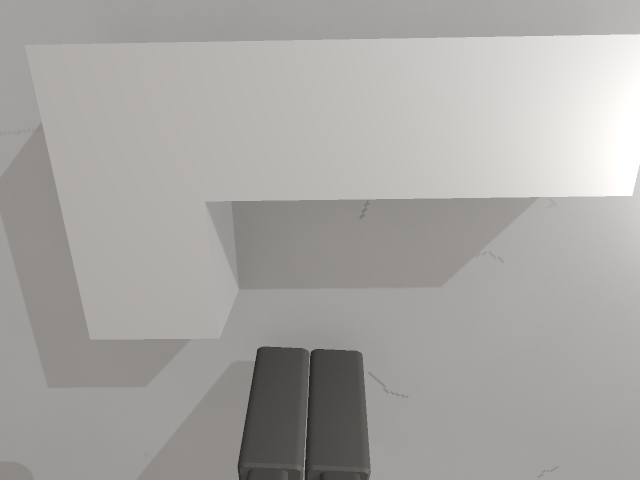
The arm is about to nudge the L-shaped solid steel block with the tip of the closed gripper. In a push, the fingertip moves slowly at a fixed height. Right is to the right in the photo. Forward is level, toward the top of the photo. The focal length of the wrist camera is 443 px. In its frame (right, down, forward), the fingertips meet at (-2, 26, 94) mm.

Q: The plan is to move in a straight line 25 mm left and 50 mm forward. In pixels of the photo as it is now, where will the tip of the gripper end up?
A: (163, 117)

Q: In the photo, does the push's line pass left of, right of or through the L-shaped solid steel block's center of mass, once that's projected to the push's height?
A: Left of it

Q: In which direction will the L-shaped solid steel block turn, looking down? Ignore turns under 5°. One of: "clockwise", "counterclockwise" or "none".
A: clockwise
